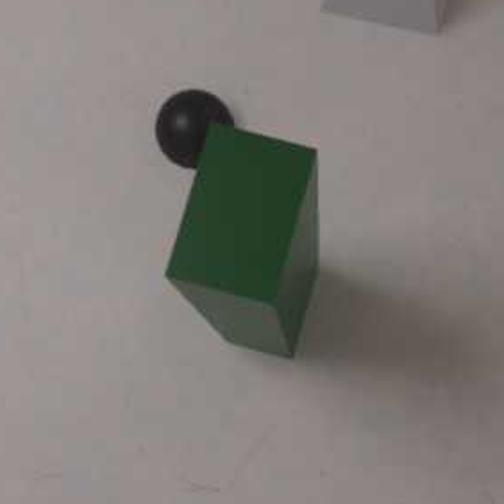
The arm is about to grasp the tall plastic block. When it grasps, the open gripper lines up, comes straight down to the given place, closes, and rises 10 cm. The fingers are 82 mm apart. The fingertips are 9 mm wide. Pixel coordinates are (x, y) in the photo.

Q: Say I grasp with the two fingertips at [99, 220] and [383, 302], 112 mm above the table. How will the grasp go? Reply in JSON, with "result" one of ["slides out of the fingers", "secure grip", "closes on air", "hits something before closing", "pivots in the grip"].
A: {"result": "secure grip"}
